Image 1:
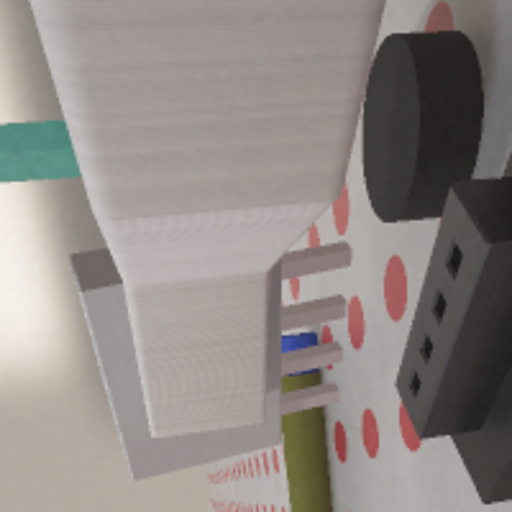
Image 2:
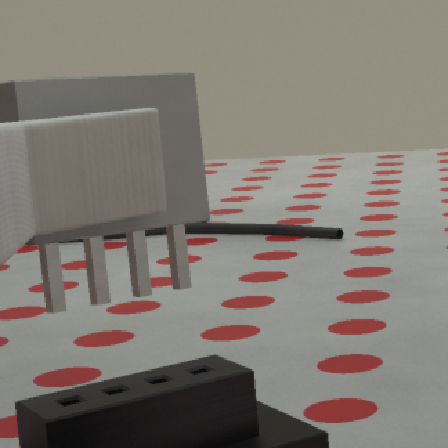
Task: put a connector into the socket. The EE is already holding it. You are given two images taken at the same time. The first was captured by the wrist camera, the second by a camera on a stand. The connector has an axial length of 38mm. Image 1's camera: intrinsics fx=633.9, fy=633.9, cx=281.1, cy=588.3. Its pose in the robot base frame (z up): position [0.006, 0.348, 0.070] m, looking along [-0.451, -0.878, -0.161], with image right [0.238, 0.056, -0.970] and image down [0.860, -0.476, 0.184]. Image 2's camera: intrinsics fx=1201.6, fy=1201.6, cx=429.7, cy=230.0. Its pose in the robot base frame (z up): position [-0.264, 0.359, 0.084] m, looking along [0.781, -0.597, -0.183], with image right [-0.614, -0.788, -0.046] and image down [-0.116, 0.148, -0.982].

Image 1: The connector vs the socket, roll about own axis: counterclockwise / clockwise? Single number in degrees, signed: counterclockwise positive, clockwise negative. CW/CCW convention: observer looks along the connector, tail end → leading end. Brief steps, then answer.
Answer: Across its leading end, its midline runs from (336, 397) to (349, 245)
Matched to the socket, that would run from (332, 391) to (353, 251)
So it's rolled about 6° counterclockwise
Answer: 6
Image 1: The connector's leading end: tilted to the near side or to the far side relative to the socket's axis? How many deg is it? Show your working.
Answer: If it were straight, the connector would be seen about 72° from end-on
It's seen about 69° from end-on
Its tail end leans 72 - 69 = 3° to the near side, so its leading end points to the far side
Answer: 3° to the far side
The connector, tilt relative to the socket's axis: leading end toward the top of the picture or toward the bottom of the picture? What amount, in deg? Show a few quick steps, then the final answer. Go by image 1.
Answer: Leading end at (341, 329)
30 mm back along its center line: (156, 370)
If it were straight, that would be at (151, 352)
The difference has a component of 18.0 px toward the bottom of the picture
At about 7.14 px/mm, that's 18.0 / 7.14 = 2.5 mm
Its tail end leans asin(2.5 / 30) = 5° that way, so its leading end points toward the top of the picture
Answer: 5° up
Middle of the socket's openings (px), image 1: (432, 327)
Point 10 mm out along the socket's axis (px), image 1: (374, 335)
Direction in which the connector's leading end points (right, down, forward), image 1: [0.94, -0.28, 0.19]
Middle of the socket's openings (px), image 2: (137, 384)
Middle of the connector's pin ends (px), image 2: (121, 299)
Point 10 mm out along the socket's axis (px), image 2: (132, 329)
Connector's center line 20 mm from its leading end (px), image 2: (108, 183)
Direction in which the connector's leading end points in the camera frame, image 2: [0.09, 0.99, 0.09]
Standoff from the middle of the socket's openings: 15.6 mm
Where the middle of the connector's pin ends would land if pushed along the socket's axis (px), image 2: (130, 387)
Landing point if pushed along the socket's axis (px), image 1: (433, 318)
